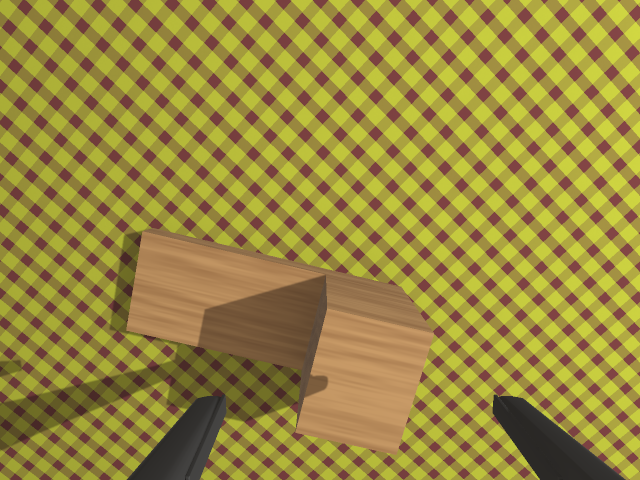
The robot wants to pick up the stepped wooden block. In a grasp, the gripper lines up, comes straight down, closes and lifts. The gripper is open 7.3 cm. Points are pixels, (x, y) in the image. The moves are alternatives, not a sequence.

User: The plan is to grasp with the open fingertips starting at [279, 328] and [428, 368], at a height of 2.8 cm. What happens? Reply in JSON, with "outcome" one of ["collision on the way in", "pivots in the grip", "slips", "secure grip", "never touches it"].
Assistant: {"outcome": "secure grip"}

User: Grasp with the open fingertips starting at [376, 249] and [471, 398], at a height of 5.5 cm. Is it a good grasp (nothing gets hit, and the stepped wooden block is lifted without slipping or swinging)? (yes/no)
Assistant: no

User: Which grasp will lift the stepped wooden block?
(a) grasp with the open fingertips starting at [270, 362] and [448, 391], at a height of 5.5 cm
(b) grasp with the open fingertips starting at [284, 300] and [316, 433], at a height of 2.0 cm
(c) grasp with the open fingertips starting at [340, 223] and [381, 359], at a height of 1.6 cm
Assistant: (a)

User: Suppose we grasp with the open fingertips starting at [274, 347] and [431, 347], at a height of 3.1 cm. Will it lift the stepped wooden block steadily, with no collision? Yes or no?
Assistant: Yes

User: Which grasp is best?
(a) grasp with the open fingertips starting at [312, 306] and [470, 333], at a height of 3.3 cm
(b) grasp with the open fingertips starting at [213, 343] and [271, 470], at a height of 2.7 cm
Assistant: (a)

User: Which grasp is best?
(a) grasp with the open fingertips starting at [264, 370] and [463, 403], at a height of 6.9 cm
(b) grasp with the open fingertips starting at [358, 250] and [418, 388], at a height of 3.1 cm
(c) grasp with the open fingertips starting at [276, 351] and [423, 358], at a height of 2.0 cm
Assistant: (c)

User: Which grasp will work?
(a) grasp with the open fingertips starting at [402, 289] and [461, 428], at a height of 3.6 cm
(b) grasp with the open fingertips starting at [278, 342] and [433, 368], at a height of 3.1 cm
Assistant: (b)
